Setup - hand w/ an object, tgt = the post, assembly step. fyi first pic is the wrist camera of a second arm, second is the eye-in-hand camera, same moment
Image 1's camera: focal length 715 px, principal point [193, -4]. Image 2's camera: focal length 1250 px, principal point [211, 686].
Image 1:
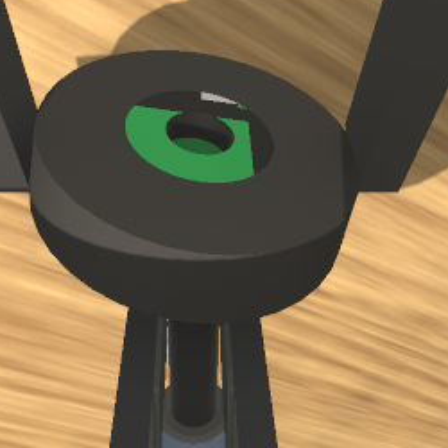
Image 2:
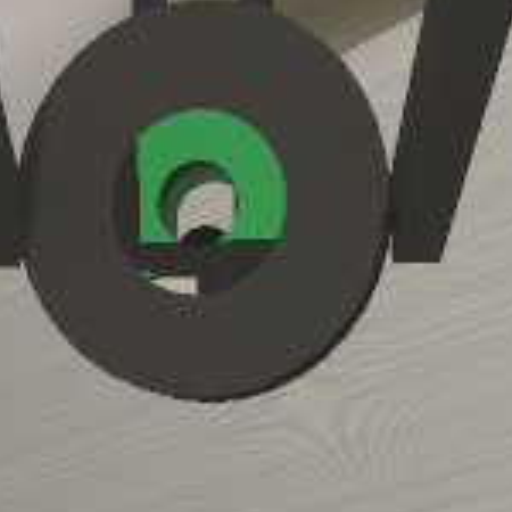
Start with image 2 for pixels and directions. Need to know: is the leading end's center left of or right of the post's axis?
right

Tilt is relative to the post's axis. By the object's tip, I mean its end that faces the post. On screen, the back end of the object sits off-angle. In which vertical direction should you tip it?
Down

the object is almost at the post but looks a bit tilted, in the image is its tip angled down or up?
its tip is angled down.

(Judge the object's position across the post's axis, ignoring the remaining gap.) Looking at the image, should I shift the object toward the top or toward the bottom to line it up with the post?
Shift it toward the bottom of the image.

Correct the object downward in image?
Yes

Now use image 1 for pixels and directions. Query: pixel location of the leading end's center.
[186, 197]

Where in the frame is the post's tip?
[193, 216]

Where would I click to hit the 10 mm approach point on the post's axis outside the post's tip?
[193, 151]

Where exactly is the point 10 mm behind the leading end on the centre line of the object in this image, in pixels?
[199, 133]

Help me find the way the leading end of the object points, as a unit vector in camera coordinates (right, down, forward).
[-0.16, 0.90, 0.42]

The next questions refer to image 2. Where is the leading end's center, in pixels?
[213, 222]

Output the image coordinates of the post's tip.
[206, 258]

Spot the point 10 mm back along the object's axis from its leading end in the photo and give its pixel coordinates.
[198, 203]

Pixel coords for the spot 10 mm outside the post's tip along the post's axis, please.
[206, 250]

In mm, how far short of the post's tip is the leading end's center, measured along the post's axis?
5.3 mm

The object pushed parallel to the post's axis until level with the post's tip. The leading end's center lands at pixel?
[213, 227]

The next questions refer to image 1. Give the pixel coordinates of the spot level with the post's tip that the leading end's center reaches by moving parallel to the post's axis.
[186, 232]

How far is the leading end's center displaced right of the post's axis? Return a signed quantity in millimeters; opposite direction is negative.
-0.9
